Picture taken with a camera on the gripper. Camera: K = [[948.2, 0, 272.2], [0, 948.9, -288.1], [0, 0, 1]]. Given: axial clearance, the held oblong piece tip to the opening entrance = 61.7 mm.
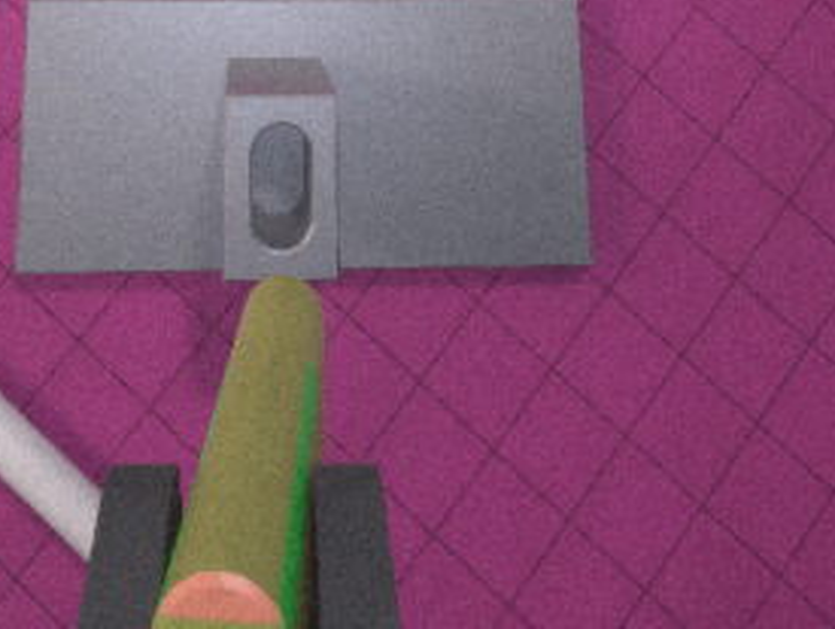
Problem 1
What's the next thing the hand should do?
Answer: Tilt the held oblong piece's back end 7° right, pivoting on its tip. Shift the held oblong piece 2.0 mm right and 4.6 mm away from the camera. Then slide it straight in.
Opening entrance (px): [281, 187]
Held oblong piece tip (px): [284, 375]
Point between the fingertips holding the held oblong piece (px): [246, 492]
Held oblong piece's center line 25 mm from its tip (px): [245, 609]
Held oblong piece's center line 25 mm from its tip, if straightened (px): [306, 616]
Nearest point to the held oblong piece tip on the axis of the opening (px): [317, 436]
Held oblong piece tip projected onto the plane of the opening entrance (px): [264, 155]
